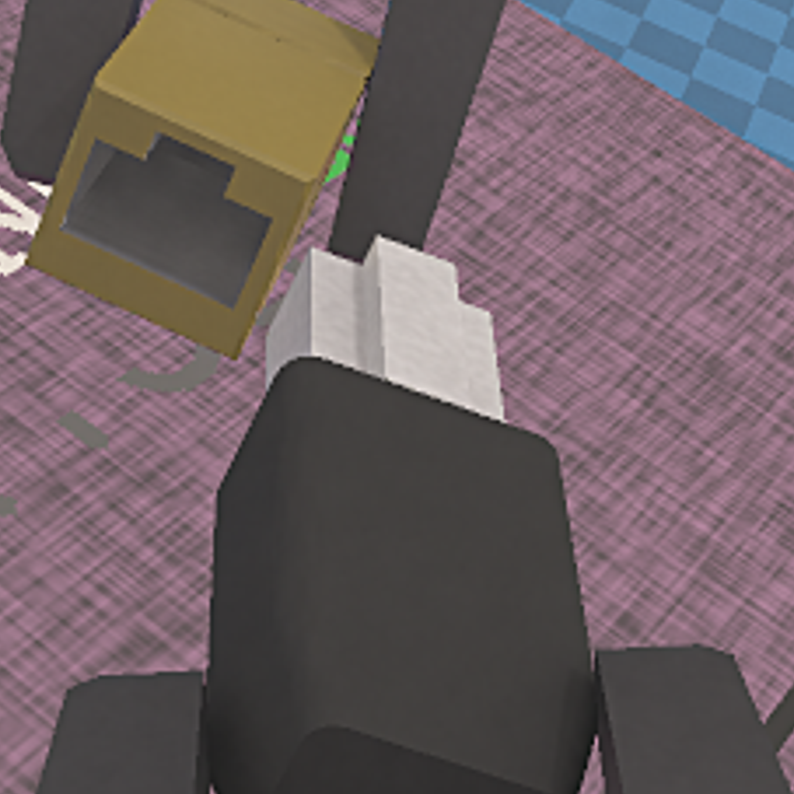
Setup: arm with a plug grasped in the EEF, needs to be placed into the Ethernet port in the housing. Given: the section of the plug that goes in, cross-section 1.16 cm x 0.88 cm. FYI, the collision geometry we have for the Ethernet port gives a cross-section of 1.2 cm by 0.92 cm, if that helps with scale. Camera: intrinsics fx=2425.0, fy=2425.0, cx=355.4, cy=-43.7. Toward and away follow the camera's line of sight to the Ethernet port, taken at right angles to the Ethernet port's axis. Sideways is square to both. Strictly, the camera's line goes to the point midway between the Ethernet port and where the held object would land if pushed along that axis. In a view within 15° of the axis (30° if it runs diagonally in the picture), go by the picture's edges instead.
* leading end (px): x=378, y=321
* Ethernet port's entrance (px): x=165, y=224
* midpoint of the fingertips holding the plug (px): x=401, y=694
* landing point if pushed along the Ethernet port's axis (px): x=391, y=288
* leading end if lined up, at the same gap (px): x=146, y=254

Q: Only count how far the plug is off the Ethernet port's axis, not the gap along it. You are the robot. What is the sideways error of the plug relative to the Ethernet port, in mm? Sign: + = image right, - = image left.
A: +14 mm

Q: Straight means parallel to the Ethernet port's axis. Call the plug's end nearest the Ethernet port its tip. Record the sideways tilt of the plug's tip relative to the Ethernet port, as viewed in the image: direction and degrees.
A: Left, 13°

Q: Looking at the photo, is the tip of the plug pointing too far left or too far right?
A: It's pointing too far left.

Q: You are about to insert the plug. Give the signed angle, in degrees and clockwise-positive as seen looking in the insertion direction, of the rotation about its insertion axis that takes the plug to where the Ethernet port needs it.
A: -2°
